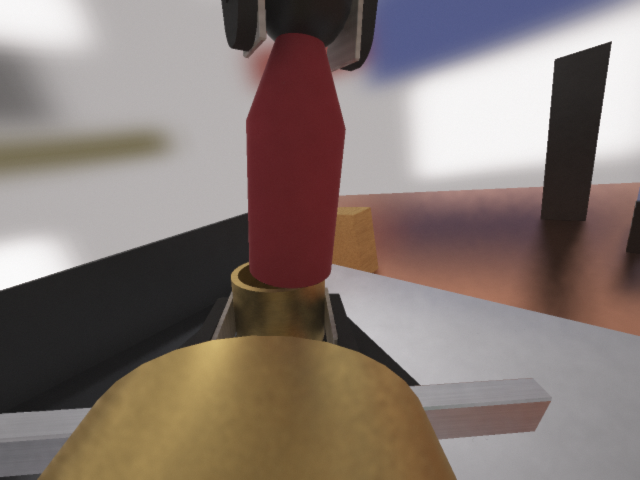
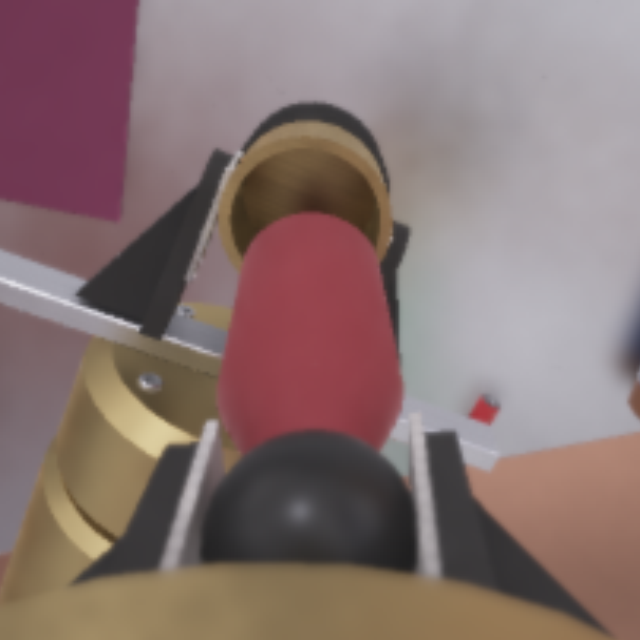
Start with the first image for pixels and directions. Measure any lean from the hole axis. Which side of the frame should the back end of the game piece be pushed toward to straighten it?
Left
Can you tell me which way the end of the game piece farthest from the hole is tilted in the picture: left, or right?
Right
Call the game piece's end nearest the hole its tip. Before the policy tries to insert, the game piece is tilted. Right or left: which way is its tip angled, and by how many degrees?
Left, 4 degrees
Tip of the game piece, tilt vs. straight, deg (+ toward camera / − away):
-5°
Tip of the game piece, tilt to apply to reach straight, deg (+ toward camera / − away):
5°
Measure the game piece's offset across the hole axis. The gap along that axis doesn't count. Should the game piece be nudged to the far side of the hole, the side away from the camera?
Yes
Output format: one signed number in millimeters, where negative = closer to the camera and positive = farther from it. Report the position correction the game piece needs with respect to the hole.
9
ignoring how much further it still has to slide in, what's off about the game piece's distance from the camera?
it's too close
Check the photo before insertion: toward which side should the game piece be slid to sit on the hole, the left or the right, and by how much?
The left, 4 mm
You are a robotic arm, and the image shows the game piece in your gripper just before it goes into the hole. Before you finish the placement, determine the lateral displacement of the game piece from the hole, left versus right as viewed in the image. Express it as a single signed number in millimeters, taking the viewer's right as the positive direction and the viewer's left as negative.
+4 mm
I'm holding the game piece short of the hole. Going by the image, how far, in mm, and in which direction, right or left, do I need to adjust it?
4 mm, left
